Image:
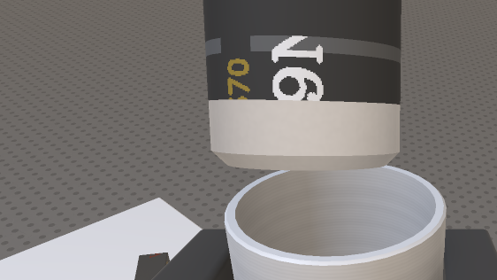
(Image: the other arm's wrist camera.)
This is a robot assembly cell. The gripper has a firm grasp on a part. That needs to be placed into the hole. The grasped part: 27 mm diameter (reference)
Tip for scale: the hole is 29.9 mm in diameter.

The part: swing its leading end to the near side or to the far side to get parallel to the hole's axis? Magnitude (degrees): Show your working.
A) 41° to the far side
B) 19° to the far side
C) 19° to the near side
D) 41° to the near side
If it were straight, the part would be seen about 67° from end-on
It's seen about 86° from end-on
Its tail end leans 86 - 67 = 19° to the far side, so its leading end points to the near side
Answer: B
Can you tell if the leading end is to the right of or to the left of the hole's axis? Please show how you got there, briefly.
Leading end at [308, 164], hole at [337, 203]
Gap along the axis ≈ 5.8 mm
Pushed straight in, it lands at [311, 199]
Its miss has a component of 25.8 px left
Scale that way ≈ 6.66 px/mm
Offset = 25.8 / 6.66 = 3.9 mm
Answer: left
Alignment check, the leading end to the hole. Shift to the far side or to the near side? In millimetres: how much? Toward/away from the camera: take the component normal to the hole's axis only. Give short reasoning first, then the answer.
Leading end at [308, 164], hole at [337, 203]
Gap along the axis ≈ 5.8 mm
Pushed straight in, it lands at [311, 199]
Its miss has a component of 6.0 px to the far side
Scale that way ≈ 2.99 px/mm
Offset = 6.0 / 2.99 = 2.0 mm
Answer: 2.0 mm to the near side
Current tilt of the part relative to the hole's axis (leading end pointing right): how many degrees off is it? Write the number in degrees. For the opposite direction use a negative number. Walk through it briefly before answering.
Leading end at [308, 164]
20 mm back along its center line: [305, 21]
If it were straight, that would be at [296, 22]
The difference has a component of 8.4 px right
At about 7.47 px/mm, that's 8.4 / 7.47 = 1.1 mm
Its tail end leans asin(1.1 / 20) = 3° that way, so its leading end points left
Answer: -3
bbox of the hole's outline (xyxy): [235, 163, 435, 256]
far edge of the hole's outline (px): [333, 164]
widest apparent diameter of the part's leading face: 159 px
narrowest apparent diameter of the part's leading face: 12 px
